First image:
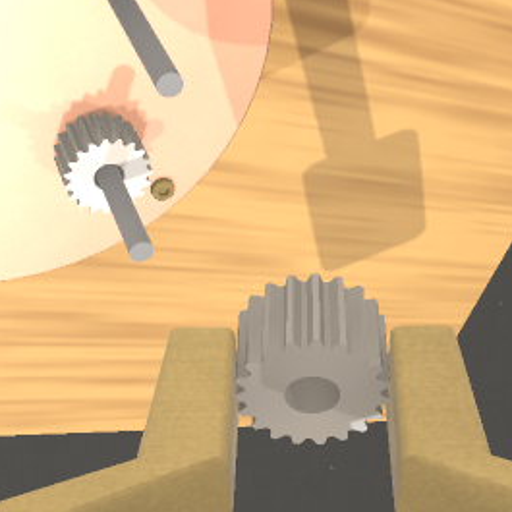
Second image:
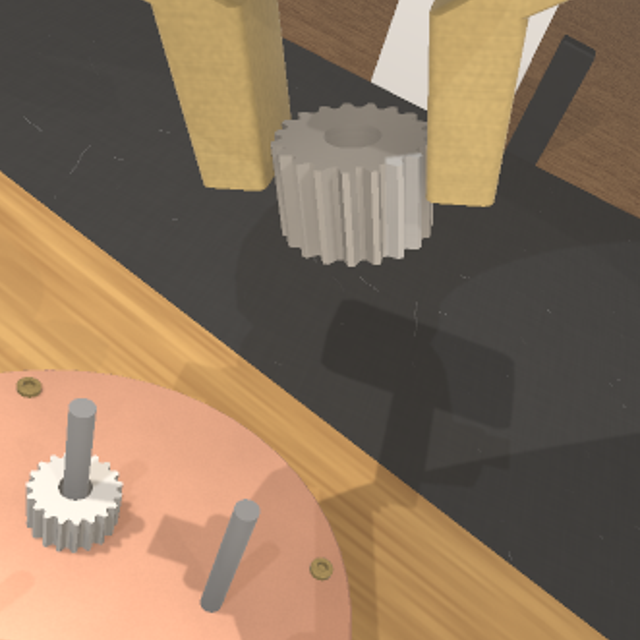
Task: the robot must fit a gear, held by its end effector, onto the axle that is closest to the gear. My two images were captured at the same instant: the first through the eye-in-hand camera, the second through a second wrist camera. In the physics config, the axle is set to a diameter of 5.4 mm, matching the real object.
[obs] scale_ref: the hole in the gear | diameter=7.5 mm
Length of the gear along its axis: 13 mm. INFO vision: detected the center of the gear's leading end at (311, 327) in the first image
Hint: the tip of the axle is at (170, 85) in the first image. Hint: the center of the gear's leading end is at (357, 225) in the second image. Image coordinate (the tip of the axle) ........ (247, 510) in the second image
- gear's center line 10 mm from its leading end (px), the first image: (312, 379)
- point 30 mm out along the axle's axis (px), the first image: (219, 171)
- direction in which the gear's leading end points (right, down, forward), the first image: [-0.03, -0.68, 0.73]
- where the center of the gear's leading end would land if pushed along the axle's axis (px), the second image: (248, 506)
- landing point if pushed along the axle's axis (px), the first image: (169, 81)
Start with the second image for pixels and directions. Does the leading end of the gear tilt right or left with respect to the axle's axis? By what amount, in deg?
right, 21.8°
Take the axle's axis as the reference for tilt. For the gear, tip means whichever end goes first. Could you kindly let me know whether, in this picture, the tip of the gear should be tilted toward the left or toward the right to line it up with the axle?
The tip should be tilted toward the left.
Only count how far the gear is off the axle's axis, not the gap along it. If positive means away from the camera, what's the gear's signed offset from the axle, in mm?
+1.0 mm
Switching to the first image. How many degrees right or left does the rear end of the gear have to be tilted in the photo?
20.1° right.
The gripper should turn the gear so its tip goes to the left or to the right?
So the tip goes to the left.
